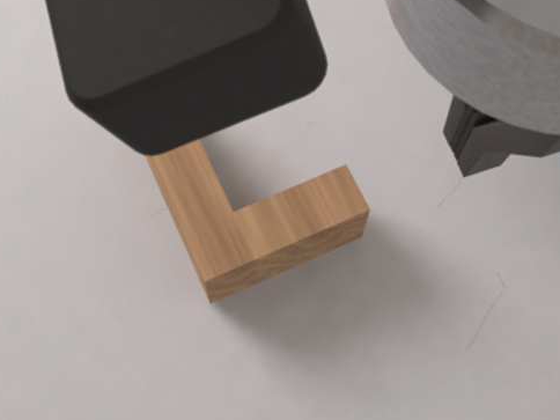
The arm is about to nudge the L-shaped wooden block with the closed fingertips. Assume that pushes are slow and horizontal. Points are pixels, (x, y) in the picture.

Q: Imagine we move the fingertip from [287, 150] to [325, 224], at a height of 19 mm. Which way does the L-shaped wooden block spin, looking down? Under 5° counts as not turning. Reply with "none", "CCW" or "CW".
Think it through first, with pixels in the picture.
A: In the picture, it goes mostly down.
The center of mass is at [226, 199].
The push's line passes right of the center of mass.
Pushing down, right of the center of mass, turns it clockwise.
Answer: CW
